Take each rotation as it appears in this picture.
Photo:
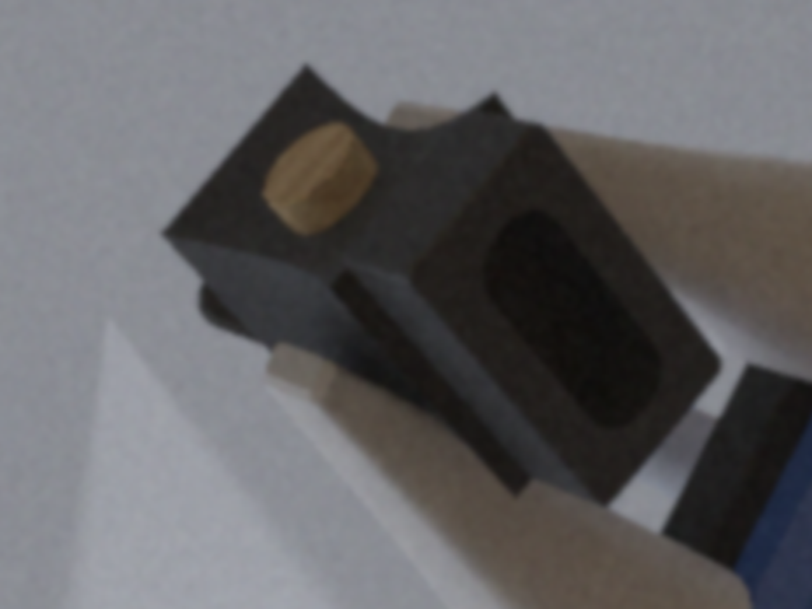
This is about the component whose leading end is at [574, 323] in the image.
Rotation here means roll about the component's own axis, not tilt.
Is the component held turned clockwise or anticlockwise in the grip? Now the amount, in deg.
17° clockwise
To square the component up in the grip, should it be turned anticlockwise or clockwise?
anticlockwise
